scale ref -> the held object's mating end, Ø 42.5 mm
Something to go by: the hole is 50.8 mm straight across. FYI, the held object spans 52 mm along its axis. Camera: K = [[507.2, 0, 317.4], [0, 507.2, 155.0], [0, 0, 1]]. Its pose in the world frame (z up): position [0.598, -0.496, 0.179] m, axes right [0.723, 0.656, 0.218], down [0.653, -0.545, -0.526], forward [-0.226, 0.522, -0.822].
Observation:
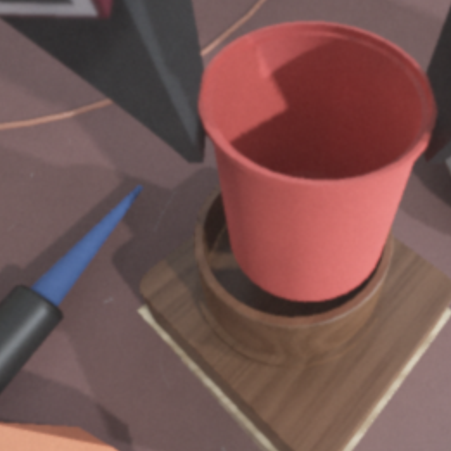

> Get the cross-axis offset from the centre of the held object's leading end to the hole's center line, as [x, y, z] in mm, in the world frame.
[-2.5, -2.3, -0.5]
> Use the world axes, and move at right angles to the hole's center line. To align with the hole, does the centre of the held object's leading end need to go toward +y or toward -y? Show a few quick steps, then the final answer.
Move to the right ≈ -3.4 mm, along [0.76, 0.63, 0.16]
Move away from the viewer ≈ -0.1 mm, along [-0.61, 0.78, -0.13]
y: -3.4 × 0.63 + -0.1 × 0.78 = -2.2 mm
Final answer: -y
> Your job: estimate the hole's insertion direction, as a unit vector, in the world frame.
[0.21, 0.00, -0.98]
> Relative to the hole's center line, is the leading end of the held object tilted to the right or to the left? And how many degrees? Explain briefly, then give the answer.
Leading end at [307, 229]
50 mm back along its center line: [318, 97]
If it were straight, that would be at [318, 97]
The difference has a component of 0.6 px to the left
At about 4.89 px/mm, that's 0.6 / 4.89 = 0.1 mm
Its back end leans asin(0.1 / 50) = 0° that way
Final answer: 0°
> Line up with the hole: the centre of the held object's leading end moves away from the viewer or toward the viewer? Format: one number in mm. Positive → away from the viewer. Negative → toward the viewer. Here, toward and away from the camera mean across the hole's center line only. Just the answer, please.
-0.1
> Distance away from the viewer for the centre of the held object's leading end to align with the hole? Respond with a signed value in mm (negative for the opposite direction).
-0.1
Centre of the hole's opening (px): [294, 229]
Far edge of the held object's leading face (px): [310, 170]
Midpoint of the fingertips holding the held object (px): [315, 129]
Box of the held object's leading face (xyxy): [230, 170, 382, 300]
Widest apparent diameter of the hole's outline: 182 px
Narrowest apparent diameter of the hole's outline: 156 px
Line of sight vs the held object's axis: 32°
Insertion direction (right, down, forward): [-0.06, 0.65, 0.76]
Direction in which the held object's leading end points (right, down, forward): [-0.06, 0.65, 0.76]
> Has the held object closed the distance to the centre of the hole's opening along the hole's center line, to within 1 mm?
Yes
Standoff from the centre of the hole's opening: 0.6 mm
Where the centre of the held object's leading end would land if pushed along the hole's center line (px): [306, 230]
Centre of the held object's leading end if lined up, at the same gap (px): [294, 228]
